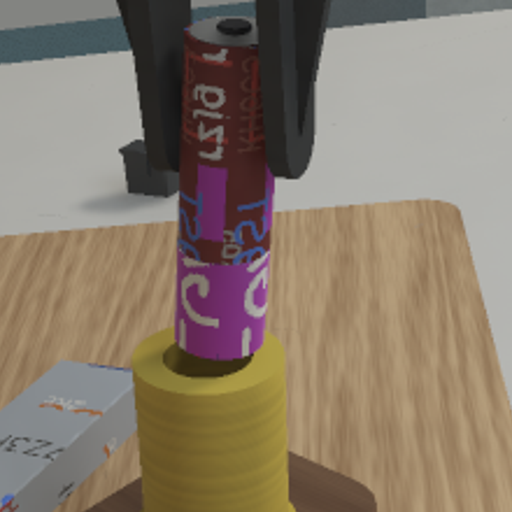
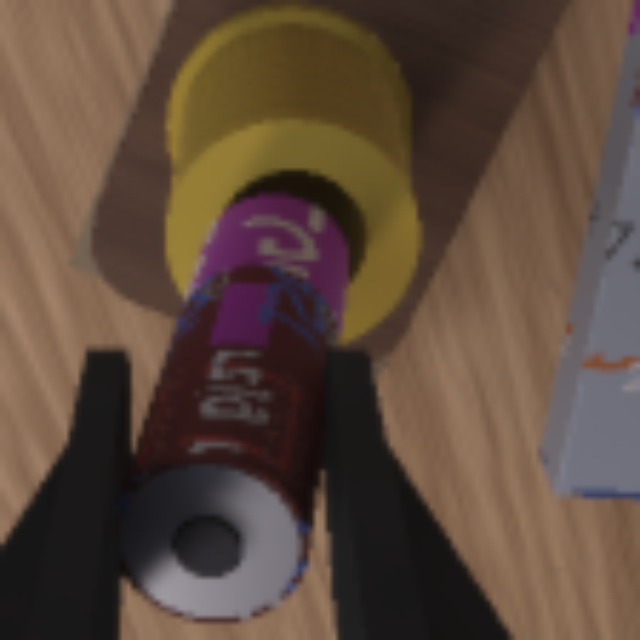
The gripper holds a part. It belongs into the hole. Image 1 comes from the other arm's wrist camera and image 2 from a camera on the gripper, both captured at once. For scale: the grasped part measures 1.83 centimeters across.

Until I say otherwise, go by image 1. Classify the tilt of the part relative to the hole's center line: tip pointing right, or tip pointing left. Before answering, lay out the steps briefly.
Tip at (218, 338)
50 mm back along its center line: (230, 108)
If it were straight, that would be at (207, 105)
The difference has a component of 22.9 px right
At about 5.36 px/mm, that's 22.9 / 5.36 = 4.3 mm
Its rear end leans asin(4.3 / 50) = 5° that way, so its tip points left
Final answer: left
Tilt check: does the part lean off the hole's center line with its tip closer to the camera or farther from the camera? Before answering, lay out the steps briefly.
If it were straight, the part would be seen about 62° from end-on
It's seen about 60° from end-on
Its rear end leans 62 - 60 = 2° closer to the camera, so its tip points farther from the camera
Final answer: farther
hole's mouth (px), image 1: (207, 355)
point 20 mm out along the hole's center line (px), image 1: (202, 268)
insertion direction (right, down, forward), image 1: [0.10, 0.87, 0.48]
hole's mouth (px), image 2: (292, 240)
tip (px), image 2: (275, 263)
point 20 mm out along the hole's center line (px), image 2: (293, 307)
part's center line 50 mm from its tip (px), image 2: (228, 462)
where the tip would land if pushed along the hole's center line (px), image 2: (275, 251)
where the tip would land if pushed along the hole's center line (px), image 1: (219, 353)
